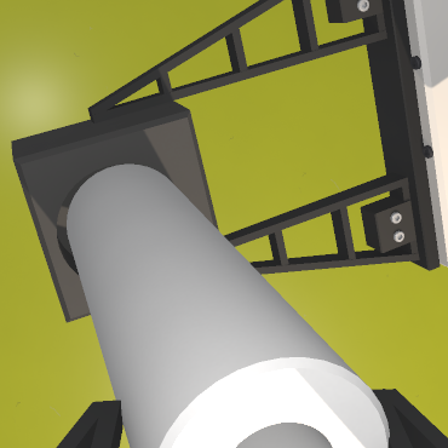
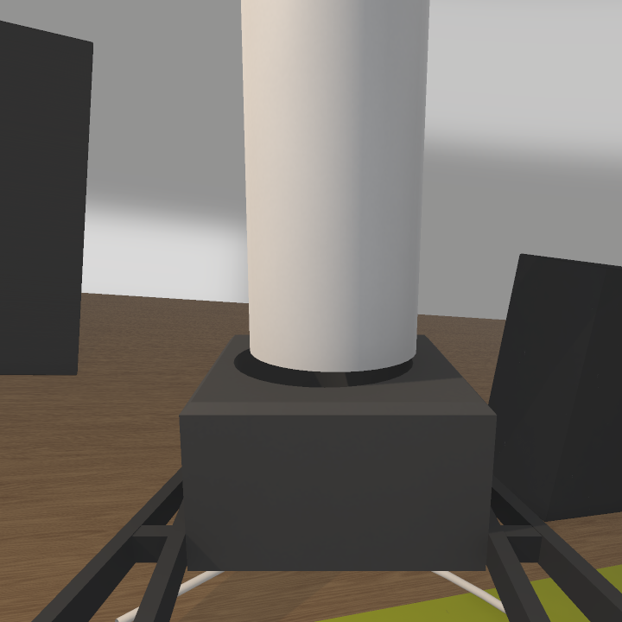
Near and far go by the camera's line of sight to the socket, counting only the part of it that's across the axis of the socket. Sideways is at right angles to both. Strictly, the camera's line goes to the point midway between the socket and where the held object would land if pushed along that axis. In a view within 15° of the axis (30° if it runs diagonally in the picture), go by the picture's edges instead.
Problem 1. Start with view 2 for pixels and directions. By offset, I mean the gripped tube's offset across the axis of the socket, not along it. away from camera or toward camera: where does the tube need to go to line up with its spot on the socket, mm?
away from camera, 1.5 mm

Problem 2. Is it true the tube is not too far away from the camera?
Yes

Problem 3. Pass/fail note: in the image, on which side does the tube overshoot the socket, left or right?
Right

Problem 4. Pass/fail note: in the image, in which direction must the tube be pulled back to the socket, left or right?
Left

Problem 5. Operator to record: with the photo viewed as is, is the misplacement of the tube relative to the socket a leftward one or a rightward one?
Rightward
